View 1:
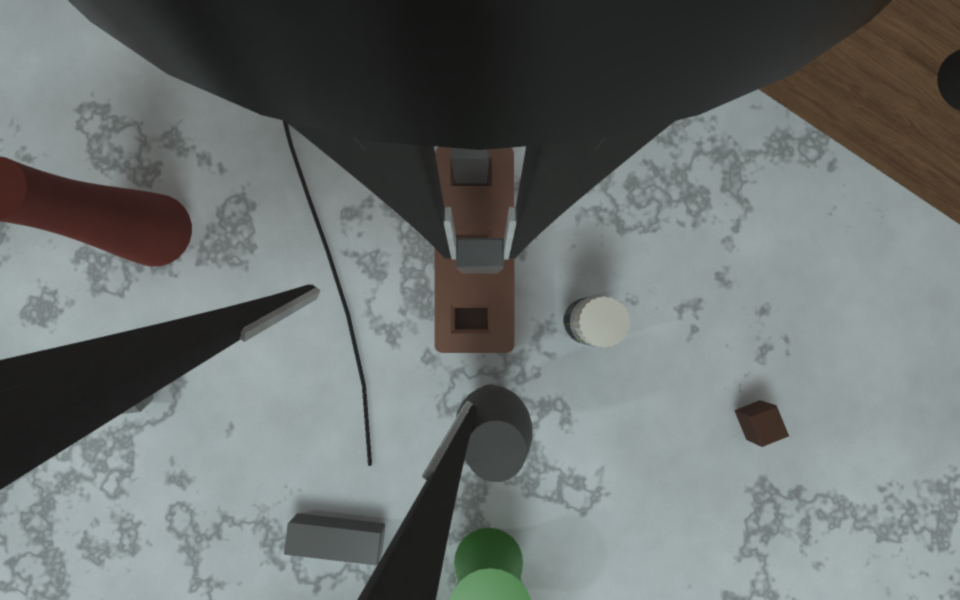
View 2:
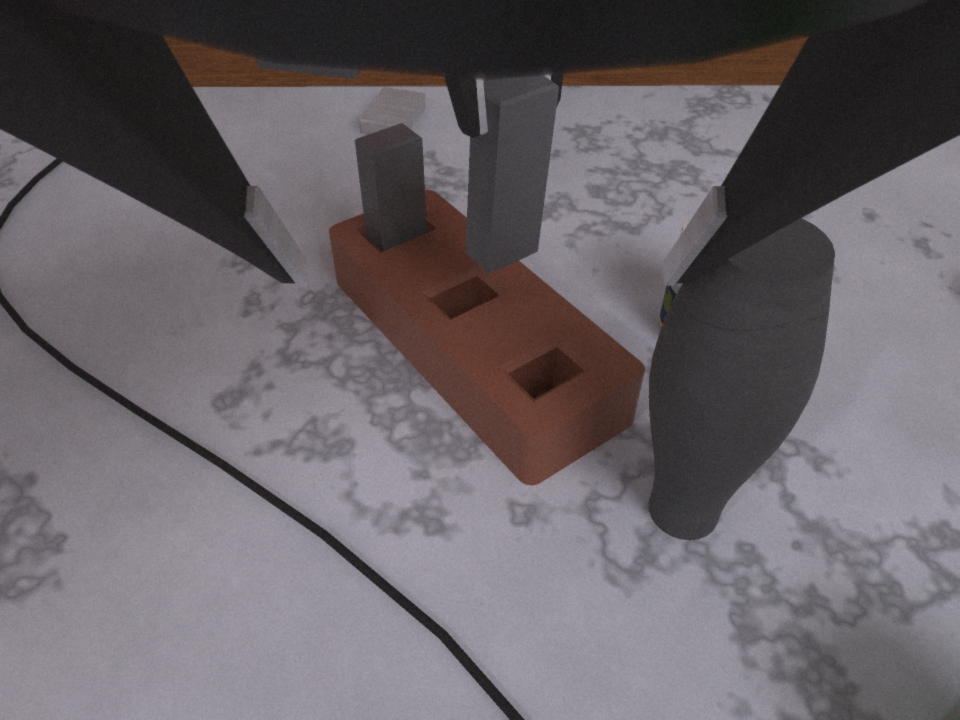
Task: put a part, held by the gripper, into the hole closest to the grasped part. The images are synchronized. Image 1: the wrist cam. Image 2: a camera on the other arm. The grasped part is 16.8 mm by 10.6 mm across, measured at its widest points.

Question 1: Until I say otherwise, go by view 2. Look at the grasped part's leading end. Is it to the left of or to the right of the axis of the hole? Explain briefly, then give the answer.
Tip at (501, 254), hole at (464, 291)
Gap along the axis ≈ 19.5 mm
Pushed straight in, it lands at (499, 307)
Its miss has a component of 35.5 px to the right
Scale that way ≈ 3.4 px/mm
Offset = 35.5 / 3.4 = 10.4 mm
Final answer: Right
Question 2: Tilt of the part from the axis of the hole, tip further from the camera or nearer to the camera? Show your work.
If it were straight, the part would be seen about 52° from end-on
It's seen about 49° from end-on
Its rear end leans 52 - 49 = 3° nearer to the camera, so its tip points further from the camera
Final answer: Further
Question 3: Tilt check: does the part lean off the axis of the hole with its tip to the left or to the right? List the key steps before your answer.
Tip at (501, 254)
50 mm back along its center line: (515, 85)
If it were straight, that would be at (507, 79)
The difference has a component of 8.6 px to the right
At about 4.41 px/mm, that's 8.6 / 4.41 = 2.0 mm
Its rear end leans asin(2.0 / 50) = 2° that way, so its tip points to the left
Final answer: Left
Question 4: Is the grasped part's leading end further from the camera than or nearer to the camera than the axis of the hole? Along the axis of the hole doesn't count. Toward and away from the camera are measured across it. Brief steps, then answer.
Tip at (501, 254), hole at (464, 291)
Gap along the axis ≈ 19.5 mm
Pushed straight in, it lands at (499, 307)
Its miss has a component of 15.2 px nearer to the camera
Scale that way ≈ 2.26 px/mm
Offset = 15.2 / 2.26 = 6.7 mm
Final answer: Nearer
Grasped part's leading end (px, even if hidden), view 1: (479, 262)
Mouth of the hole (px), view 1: (471, 244)
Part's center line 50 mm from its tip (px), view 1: (480, 252)
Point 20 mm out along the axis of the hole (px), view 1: (470, 237)
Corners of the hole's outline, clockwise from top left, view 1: (454, 233), (488, 233), (488, 255), (454, 255)
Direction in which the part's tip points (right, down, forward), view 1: [0.00, -0.02, 1.00]
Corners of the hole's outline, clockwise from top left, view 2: (429, 293), (477, 270), (499, 290), (451, 314)
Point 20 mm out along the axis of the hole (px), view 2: (463, 237)
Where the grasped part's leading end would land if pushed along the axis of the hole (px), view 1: (479, 267)
